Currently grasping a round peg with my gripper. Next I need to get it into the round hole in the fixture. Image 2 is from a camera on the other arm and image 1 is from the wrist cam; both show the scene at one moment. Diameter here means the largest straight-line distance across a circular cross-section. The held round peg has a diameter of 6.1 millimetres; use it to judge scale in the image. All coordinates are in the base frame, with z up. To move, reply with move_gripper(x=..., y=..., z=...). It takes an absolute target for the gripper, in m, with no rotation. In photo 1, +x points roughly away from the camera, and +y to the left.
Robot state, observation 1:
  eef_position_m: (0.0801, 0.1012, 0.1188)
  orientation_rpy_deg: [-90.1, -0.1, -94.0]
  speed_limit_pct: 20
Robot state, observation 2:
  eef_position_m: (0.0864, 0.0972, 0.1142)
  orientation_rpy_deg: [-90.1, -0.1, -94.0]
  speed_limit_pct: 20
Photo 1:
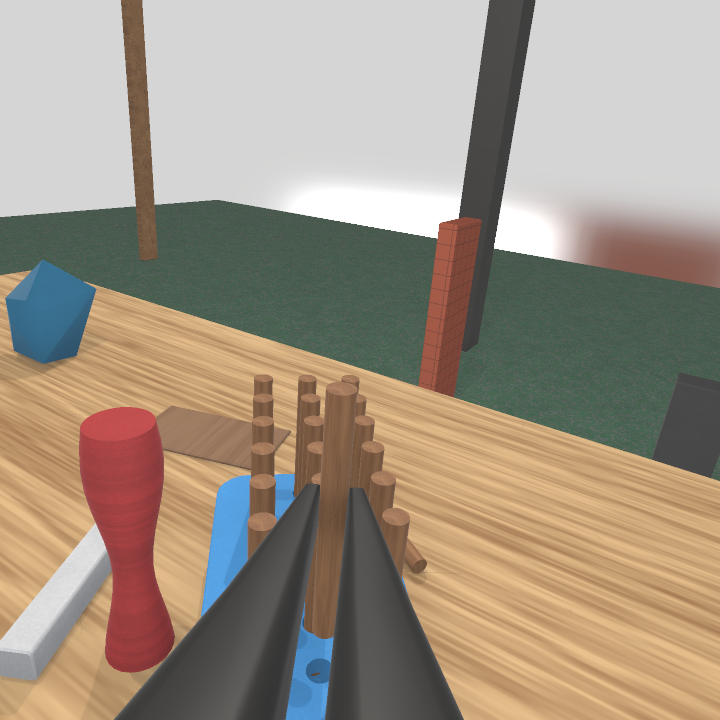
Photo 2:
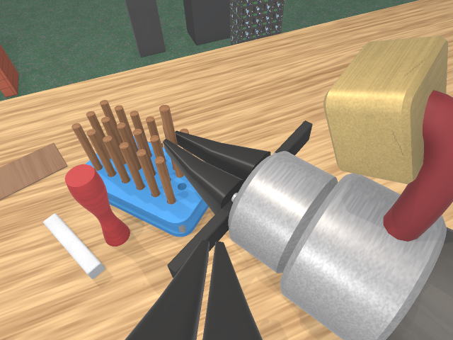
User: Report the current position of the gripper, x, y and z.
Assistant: (0.0864, 0.0972, 0.1142)

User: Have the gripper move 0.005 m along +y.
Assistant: move_gripper(x=0.0864, y=0.1022, z=0.1142)

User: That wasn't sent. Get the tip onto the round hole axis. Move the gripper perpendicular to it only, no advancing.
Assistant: move_gripper(x=0.0870, y=0.0976, z=0.1142)

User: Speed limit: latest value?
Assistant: 20%
